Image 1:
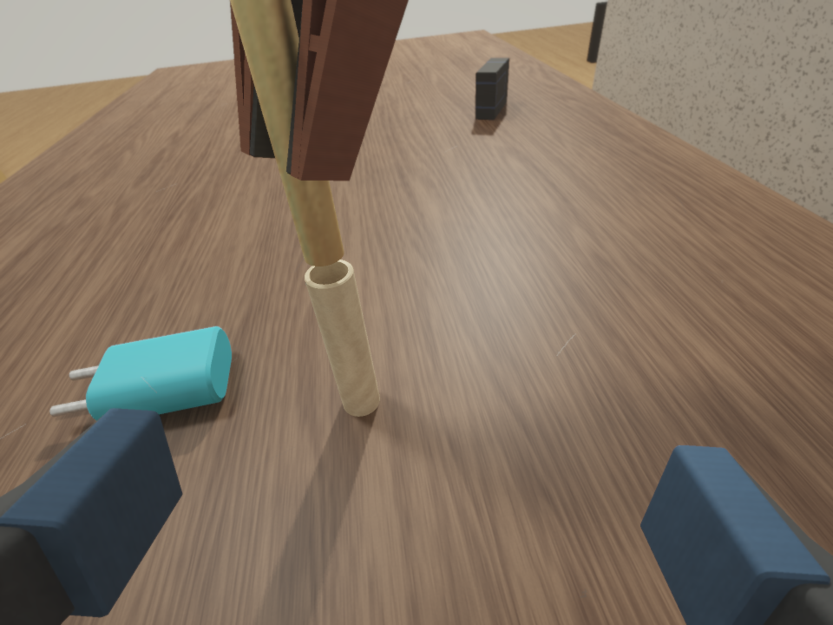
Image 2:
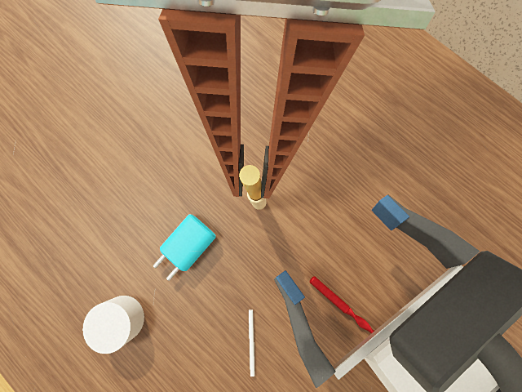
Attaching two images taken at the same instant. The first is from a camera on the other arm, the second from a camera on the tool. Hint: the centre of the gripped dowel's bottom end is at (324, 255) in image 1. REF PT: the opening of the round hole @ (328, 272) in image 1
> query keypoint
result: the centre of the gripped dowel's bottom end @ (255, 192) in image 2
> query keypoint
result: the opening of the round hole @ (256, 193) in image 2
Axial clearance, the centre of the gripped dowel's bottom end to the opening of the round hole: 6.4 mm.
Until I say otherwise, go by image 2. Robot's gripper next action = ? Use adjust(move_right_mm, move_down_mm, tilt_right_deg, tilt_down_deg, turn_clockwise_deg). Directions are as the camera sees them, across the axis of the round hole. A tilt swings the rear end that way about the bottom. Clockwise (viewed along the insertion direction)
adjust(0.0, 0.0, 0, 0, 0)
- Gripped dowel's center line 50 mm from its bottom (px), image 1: (277, 66)
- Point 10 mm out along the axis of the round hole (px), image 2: (255, 191)
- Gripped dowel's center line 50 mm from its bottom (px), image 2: (251, 179)
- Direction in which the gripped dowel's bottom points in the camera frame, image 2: [0.05, 0.14, 0.99]
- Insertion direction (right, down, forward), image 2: [0.05, 0.13, 0.99]
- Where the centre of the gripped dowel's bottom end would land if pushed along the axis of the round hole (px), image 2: (256, 193)
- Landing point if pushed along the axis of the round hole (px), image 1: (328, 272)
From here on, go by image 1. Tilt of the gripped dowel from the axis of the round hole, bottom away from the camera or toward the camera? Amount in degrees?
0°
